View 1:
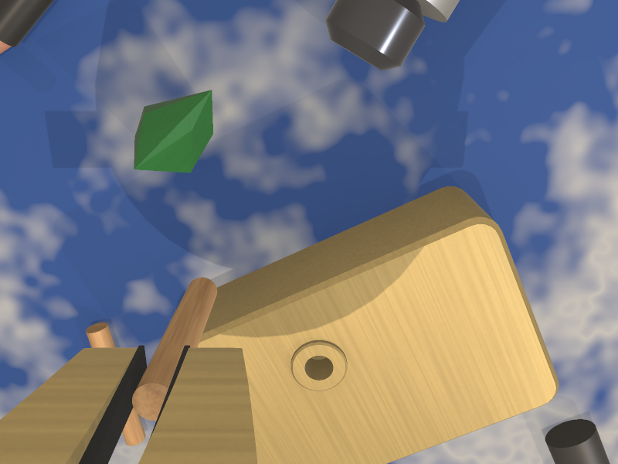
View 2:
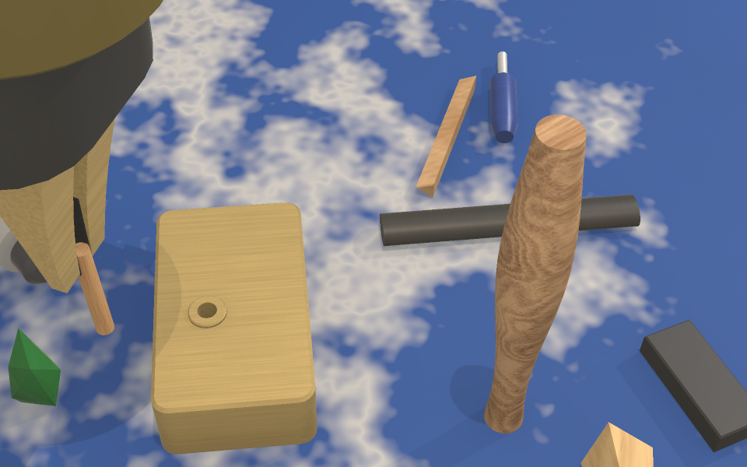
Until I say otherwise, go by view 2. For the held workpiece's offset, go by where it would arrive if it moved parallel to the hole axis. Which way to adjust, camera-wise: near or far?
Far.
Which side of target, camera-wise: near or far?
Near.
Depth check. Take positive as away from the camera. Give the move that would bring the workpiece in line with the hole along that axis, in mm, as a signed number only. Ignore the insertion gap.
+4.5
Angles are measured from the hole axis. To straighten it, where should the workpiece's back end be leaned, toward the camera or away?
It should be leaned toward the camera.
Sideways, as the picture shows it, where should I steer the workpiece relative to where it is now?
Further right
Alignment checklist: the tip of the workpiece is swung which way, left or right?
right
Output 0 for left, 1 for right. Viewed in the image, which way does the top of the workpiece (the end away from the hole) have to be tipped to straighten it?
1
